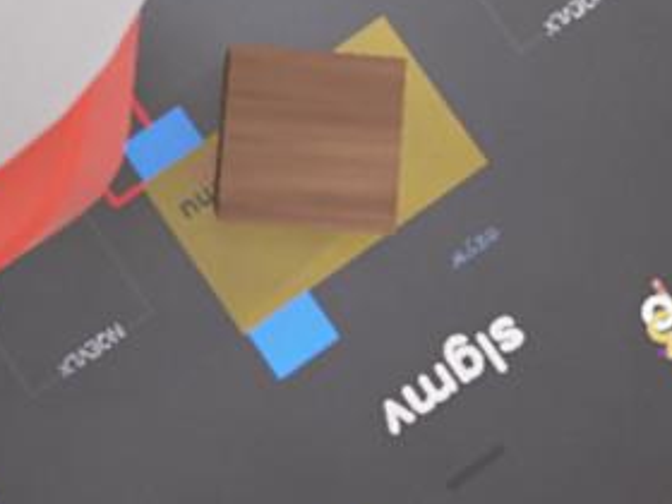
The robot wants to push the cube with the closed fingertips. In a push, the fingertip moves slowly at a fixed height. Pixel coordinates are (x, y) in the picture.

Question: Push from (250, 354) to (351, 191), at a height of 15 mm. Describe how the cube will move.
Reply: It slides, and turns counterclockwise by about 30° (seen from above).
